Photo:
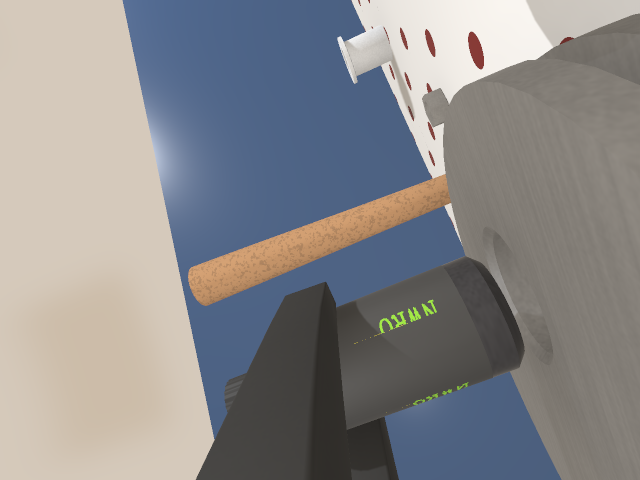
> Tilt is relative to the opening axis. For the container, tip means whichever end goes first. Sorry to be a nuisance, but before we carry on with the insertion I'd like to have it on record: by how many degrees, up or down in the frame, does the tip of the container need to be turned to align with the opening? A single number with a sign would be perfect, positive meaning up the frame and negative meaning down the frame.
-2°

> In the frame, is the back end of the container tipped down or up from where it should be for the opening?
down

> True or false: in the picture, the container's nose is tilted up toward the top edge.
True

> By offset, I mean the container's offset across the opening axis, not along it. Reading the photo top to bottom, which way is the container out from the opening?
Toward the bottom
